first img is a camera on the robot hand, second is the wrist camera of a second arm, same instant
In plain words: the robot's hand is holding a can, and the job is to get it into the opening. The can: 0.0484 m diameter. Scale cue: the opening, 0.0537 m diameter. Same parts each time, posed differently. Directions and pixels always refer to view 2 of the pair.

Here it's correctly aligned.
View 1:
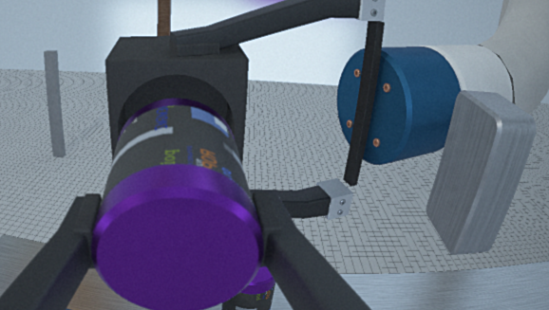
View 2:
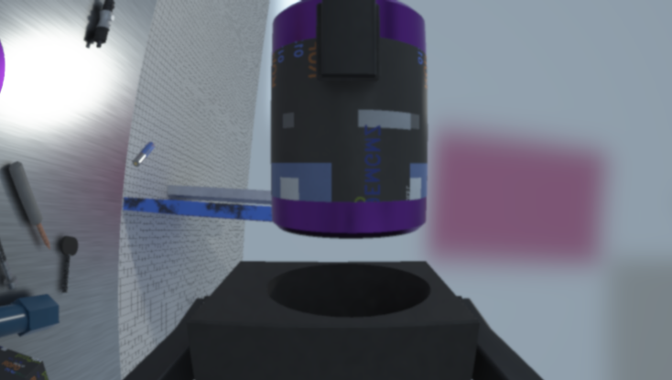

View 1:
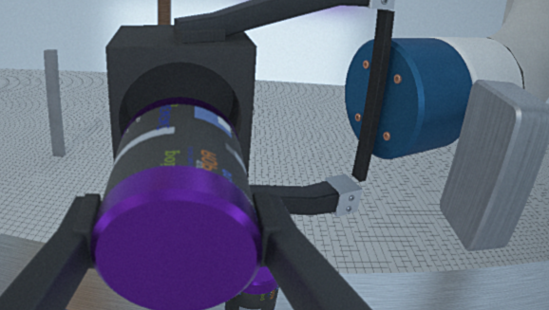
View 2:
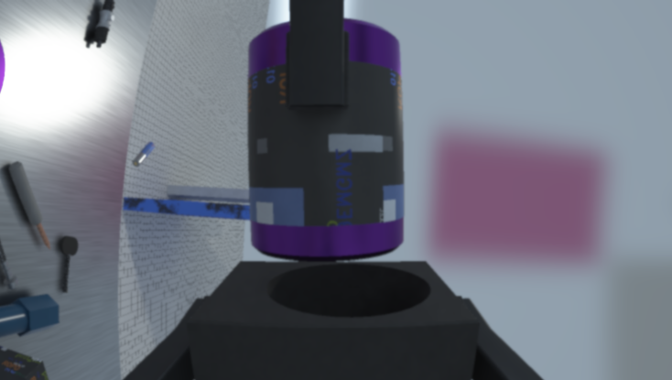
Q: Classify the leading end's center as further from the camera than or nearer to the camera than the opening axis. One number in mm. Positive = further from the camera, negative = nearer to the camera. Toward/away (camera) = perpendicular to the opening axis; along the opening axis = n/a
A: +0.1
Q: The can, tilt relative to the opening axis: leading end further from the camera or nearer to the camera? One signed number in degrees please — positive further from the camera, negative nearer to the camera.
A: -2
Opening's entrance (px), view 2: (348,285)
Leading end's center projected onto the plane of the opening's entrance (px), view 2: (327,285)

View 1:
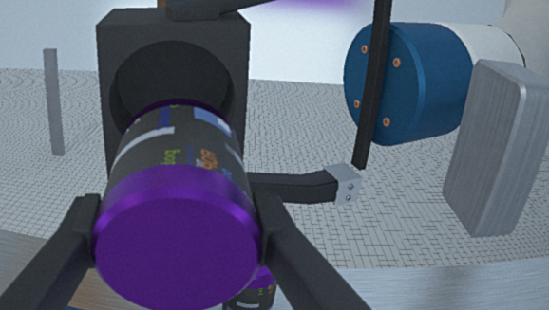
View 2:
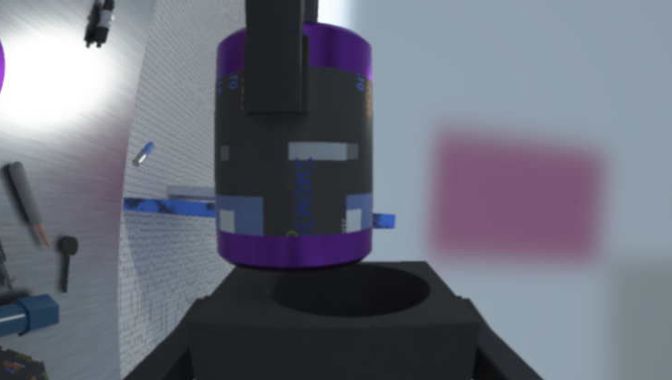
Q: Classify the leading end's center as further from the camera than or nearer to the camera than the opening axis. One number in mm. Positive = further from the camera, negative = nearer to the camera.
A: -2.4
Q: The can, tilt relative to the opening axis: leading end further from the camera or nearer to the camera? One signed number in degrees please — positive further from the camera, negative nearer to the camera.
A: -2
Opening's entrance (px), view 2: (348,285)
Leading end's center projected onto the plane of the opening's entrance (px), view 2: (295,287)

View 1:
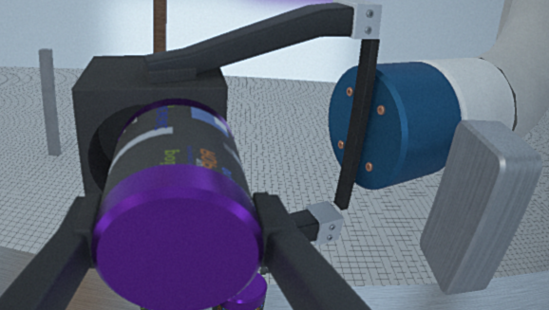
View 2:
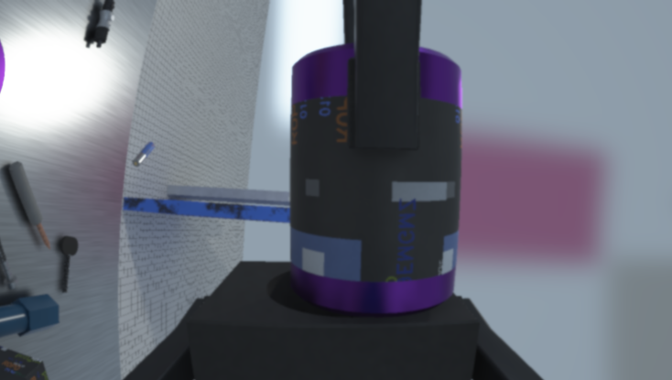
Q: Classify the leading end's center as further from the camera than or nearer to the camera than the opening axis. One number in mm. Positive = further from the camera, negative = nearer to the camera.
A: -10.6
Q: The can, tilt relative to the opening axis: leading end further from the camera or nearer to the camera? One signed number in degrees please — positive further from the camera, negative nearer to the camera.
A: 0
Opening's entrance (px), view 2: (348,285)
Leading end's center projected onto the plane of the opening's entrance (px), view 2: (372,296)

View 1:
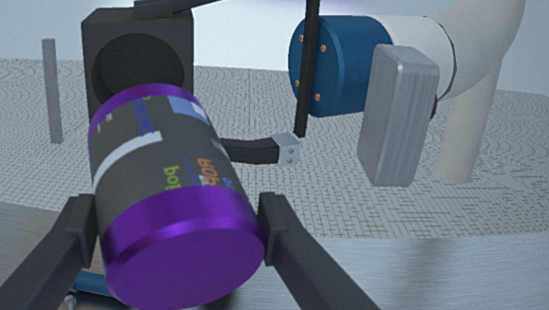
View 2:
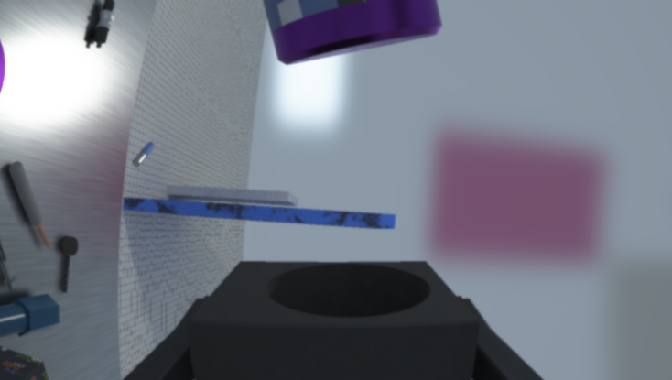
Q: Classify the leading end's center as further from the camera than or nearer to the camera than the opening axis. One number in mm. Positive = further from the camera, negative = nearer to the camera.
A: -10.1
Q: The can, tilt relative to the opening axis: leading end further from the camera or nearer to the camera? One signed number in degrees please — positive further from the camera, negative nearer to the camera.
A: +14
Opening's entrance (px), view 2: (348,285)
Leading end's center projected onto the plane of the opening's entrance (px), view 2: (360,296)
